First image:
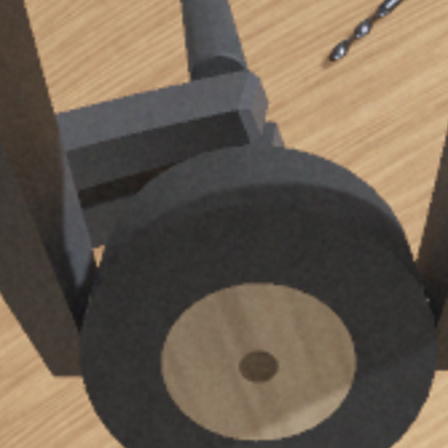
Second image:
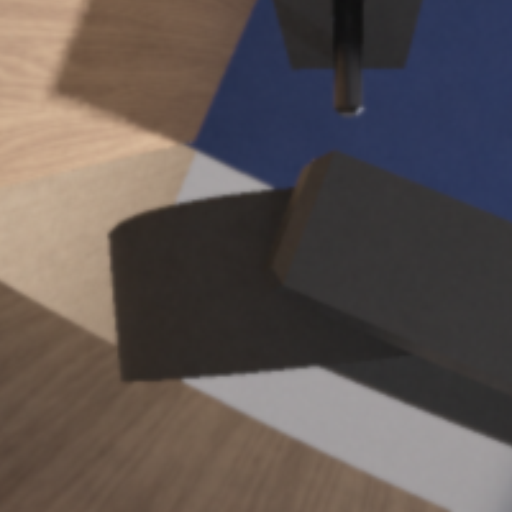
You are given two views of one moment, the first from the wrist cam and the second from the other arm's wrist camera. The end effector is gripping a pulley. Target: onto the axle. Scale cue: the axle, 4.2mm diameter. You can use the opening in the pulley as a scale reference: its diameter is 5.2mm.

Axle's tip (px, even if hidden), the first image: (239, 181)
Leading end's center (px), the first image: (257, 288)
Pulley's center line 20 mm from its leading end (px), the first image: (258, 365)
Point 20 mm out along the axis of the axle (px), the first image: (252, 248)
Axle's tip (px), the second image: (348, 114)
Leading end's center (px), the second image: (275, 218)
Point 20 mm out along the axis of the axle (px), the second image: (348, 253)
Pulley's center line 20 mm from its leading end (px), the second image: (290, 361)
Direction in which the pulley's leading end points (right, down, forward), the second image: [-0.11, -0.98, 0.15]
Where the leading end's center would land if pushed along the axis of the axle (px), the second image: (275, 111)
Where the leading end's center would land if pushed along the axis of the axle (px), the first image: (247, 236)
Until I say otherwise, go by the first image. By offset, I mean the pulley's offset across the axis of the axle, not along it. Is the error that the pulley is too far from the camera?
Yes
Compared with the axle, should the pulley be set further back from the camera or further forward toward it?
Further forward
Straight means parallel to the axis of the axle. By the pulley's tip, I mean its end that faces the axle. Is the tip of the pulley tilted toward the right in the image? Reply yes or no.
yes
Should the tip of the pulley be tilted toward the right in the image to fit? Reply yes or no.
no
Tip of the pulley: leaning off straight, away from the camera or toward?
Away
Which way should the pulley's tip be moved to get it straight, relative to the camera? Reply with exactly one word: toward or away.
toward
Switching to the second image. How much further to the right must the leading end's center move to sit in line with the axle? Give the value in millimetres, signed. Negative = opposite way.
10.3
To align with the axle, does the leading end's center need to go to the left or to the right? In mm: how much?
Right, 10.3 mm
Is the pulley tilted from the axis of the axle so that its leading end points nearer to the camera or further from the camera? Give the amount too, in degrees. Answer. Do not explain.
Further, 4°
